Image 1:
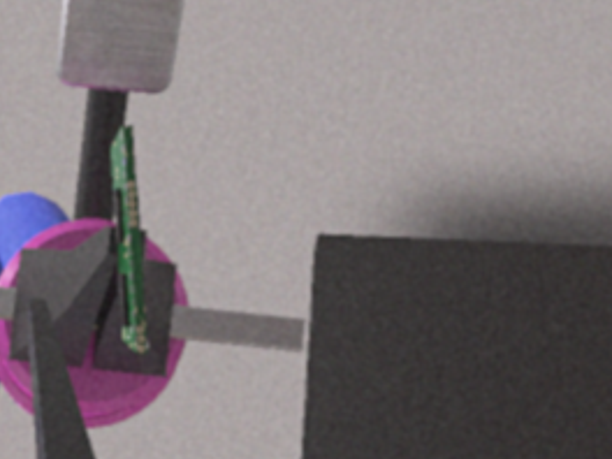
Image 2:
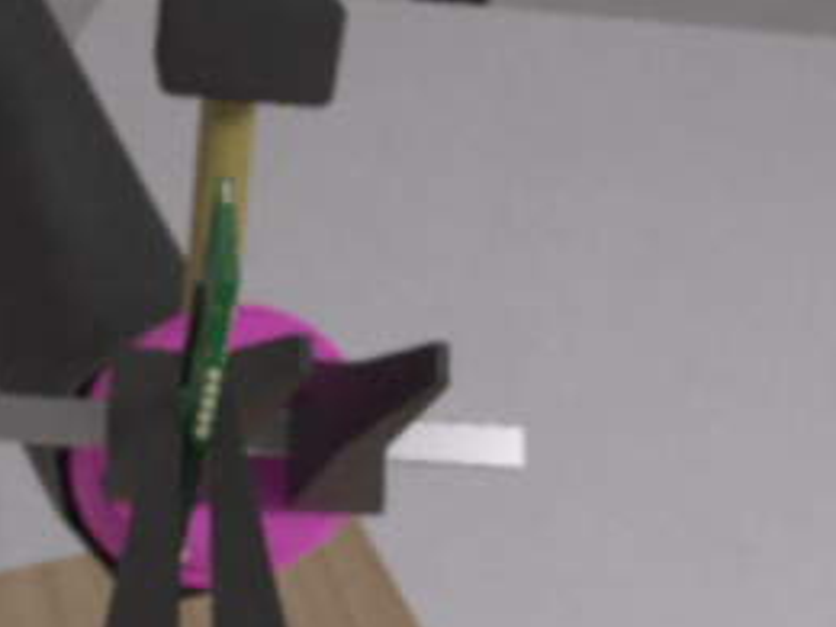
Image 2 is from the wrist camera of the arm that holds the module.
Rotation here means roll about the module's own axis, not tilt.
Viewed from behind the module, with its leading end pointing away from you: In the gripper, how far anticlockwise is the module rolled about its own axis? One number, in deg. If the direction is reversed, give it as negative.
-10.0

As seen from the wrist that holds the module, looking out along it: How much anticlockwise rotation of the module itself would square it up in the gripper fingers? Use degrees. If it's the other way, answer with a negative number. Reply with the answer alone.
10.0

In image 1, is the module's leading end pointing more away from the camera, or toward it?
toward
